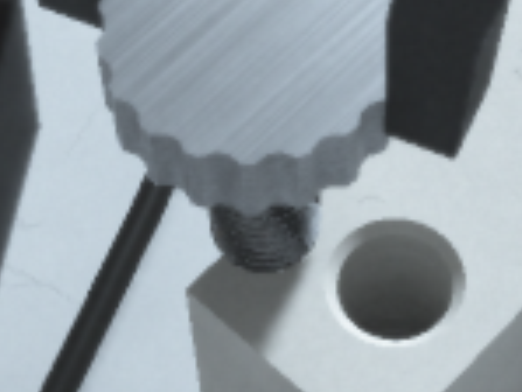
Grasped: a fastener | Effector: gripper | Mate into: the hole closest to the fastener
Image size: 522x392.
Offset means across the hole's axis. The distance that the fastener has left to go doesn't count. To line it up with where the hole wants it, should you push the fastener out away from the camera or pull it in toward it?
Pull in
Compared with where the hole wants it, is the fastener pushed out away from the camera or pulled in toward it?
Pushed out
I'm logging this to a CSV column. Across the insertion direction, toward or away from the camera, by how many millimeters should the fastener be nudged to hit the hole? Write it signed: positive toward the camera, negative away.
8.7
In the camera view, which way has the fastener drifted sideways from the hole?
To the left
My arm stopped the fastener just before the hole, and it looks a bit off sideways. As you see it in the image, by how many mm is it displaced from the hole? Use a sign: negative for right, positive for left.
+18.0 mm
